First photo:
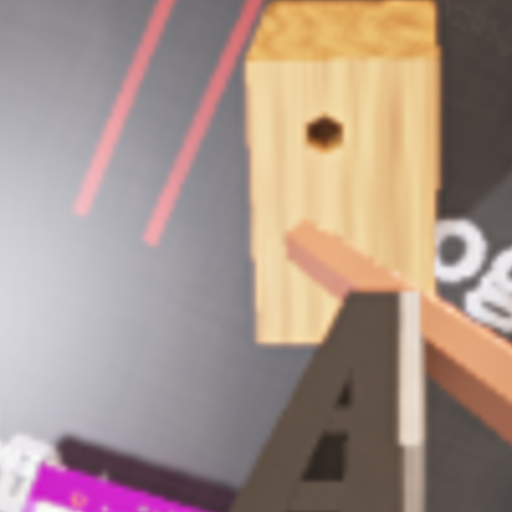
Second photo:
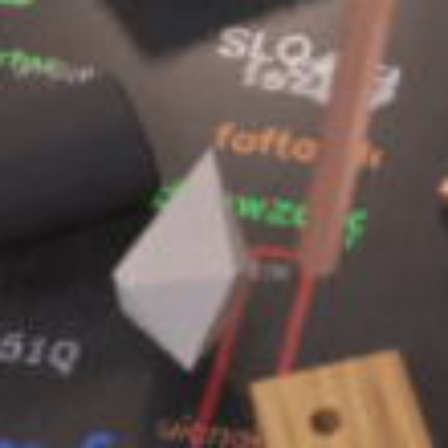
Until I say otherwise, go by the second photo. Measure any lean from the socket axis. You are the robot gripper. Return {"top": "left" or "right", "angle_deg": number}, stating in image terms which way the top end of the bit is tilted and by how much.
{"top": "right", "angle_deg": 12.9}
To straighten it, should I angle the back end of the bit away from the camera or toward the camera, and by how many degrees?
Toward the camera, 16.7 degrees
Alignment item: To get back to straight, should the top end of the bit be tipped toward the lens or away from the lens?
The top end should be tipped 16.7° toward the lens.
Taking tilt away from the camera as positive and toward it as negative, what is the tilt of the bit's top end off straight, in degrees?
+16.7°
